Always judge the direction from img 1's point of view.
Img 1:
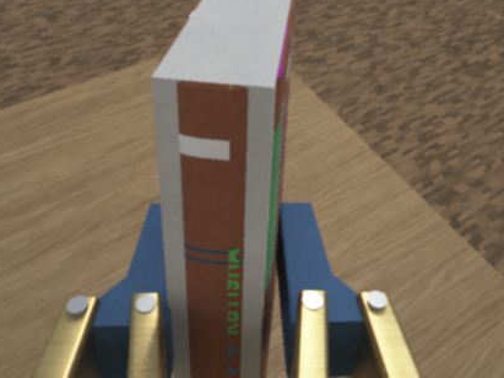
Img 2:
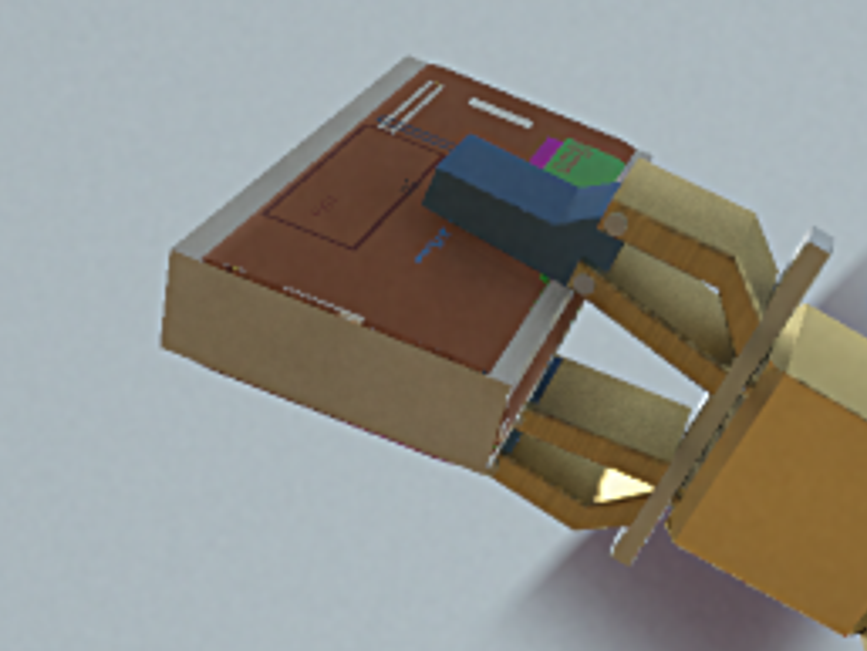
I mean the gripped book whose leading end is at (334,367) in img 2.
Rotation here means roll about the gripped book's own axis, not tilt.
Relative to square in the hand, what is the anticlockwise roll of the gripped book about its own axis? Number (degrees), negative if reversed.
-8.9

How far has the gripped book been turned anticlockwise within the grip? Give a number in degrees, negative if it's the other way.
-8.9
